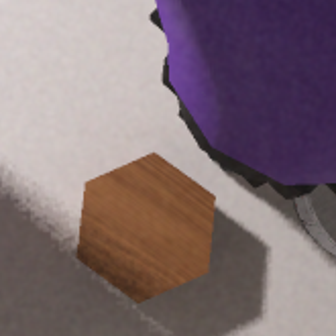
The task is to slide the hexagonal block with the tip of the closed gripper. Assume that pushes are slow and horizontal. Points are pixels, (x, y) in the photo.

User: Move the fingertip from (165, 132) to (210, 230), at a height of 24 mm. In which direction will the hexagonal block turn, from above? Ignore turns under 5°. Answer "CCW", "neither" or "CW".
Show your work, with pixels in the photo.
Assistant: In the photo, it goes mostly down.
The center of mass is at (145, 228).
The push's line passes right of the center of mass.
Pushing down, right of the center of mass, turns it clockwise.
Answer: CW
